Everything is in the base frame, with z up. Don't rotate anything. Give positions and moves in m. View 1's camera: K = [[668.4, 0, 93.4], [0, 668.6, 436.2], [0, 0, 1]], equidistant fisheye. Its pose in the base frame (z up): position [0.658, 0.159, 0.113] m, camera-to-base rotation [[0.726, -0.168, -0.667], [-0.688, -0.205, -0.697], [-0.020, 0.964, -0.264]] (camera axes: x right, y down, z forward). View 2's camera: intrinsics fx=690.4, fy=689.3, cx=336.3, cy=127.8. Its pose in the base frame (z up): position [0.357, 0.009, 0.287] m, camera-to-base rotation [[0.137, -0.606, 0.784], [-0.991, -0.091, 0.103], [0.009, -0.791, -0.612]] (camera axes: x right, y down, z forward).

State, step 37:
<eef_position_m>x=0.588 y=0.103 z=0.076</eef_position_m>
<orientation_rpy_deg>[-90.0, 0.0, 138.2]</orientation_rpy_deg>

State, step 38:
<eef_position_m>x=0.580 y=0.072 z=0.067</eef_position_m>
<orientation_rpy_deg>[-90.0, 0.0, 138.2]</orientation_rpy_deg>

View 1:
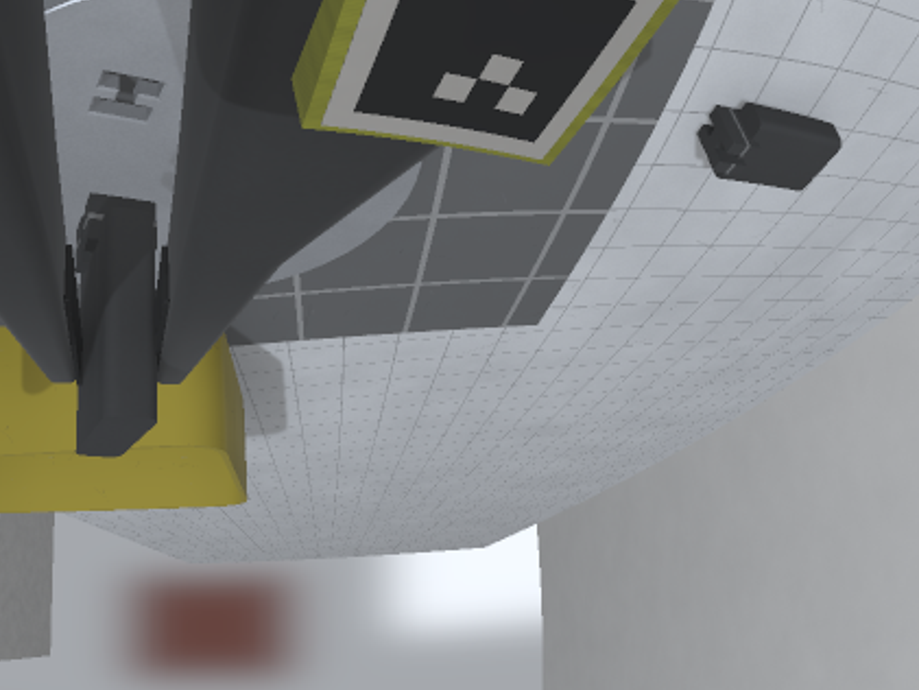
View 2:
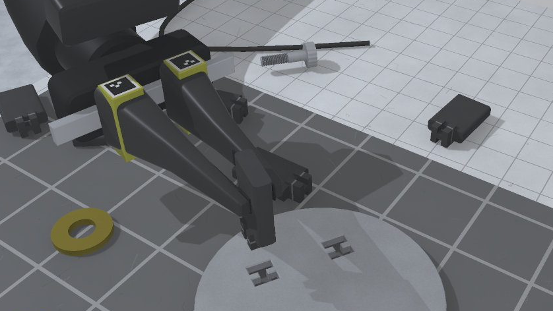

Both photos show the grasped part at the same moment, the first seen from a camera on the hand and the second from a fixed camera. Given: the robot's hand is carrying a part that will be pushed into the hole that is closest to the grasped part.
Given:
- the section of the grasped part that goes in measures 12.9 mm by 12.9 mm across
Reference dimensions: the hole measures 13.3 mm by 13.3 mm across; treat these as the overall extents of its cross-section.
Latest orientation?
[-90.0, 0.0, 138.2]
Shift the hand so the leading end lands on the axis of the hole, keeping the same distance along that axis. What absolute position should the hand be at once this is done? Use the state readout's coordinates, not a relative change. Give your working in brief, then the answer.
Now at x=0.580 y=0.072 z=0.067
Move by x=0.004 y=0.000 z=0.000
x: 0.580 + 0.004 = 0.584
y: 0.072 + 0.000 = 0.072
z: 0.067 + 0.000 = 0.067
Answer: x=0.584 y=0.072 z=0.067
